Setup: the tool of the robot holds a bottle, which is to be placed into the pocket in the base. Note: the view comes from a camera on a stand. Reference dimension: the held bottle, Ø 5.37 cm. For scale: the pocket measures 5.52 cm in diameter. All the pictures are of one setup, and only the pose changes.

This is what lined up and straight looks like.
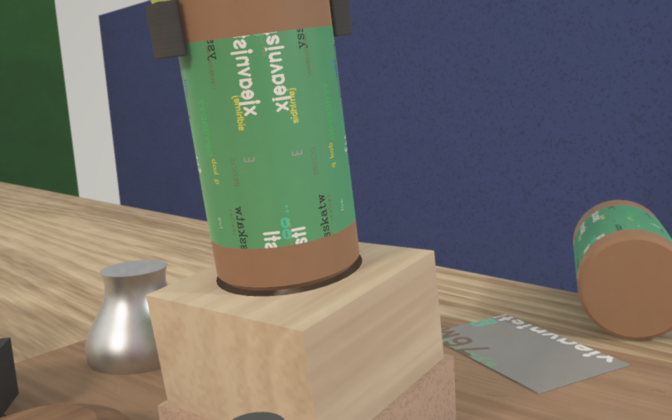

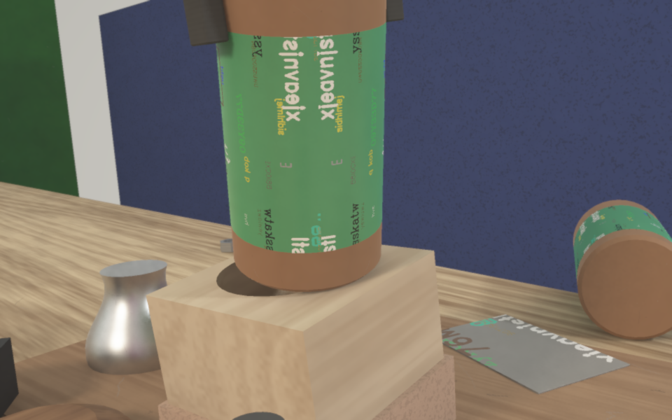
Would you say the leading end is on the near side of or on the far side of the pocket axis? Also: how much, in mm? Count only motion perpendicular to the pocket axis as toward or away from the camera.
near side, 5.8 mm
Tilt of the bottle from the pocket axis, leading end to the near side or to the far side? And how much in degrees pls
far side, 11°
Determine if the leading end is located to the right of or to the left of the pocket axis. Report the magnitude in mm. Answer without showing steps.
right, 7.4 mm
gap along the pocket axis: 5.4 mm

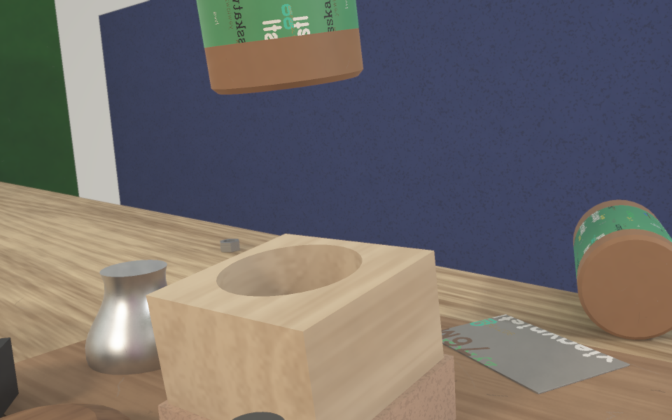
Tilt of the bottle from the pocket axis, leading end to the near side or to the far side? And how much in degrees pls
0°
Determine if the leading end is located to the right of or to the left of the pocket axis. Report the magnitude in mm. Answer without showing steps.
right, 9.1 mm
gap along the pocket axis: 67.7 mm

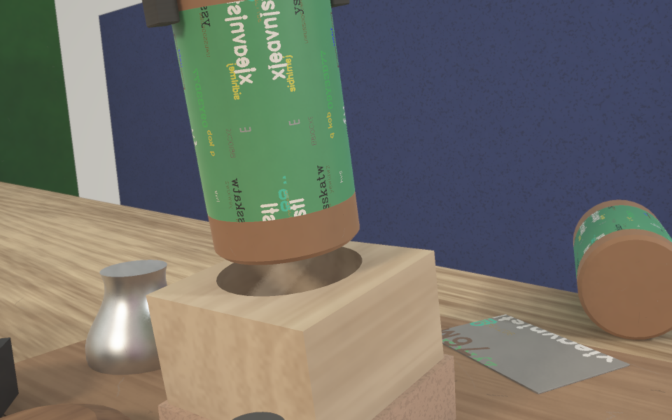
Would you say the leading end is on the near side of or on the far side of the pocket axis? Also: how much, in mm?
near side, 2.6 mm
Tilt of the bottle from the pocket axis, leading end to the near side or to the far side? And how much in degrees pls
0°
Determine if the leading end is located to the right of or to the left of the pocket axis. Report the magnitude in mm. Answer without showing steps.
right, 0.9 mm
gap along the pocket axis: 11.3 mm

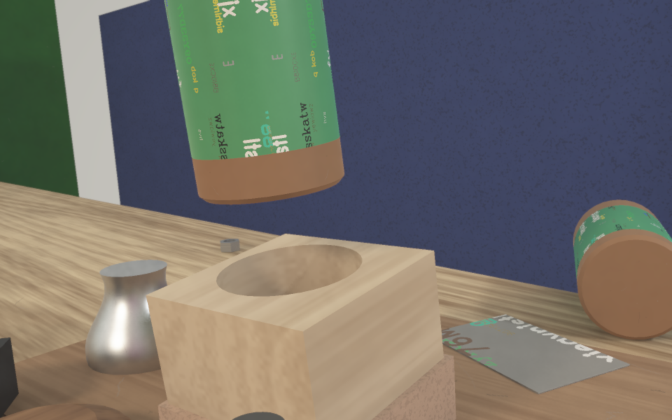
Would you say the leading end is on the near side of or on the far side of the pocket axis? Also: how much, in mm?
far side, 2.0 mm
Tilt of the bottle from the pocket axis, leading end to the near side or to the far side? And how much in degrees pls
near side, 2°
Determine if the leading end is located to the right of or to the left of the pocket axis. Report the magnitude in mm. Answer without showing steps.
left, 1.8 mm
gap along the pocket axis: 30.7 mm

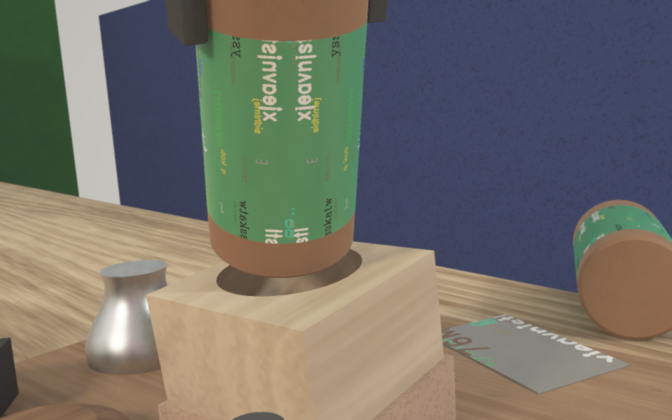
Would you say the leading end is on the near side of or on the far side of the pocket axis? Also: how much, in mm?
far side, 3.4 mm
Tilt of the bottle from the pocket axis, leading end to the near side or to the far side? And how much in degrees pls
far side, 18°
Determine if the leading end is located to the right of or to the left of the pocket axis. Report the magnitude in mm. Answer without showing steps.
left, 1.1 mm
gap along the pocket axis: 11.2 mm

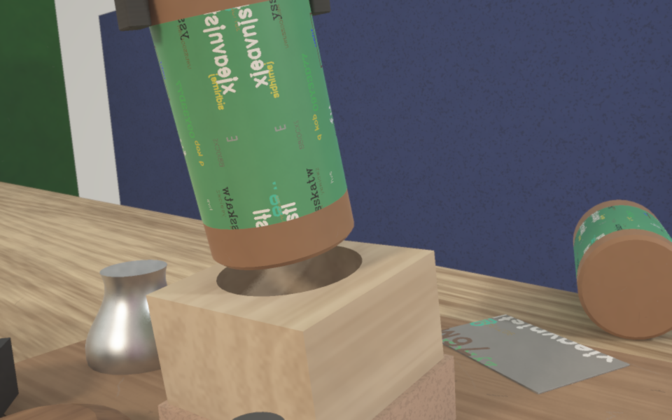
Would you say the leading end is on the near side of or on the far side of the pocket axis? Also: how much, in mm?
near side, 0.5 mm
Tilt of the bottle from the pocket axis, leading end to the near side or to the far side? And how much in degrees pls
far side, 2°
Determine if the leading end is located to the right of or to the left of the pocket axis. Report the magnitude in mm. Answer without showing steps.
left, 0.5 mm
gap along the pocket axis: 10.6 mm
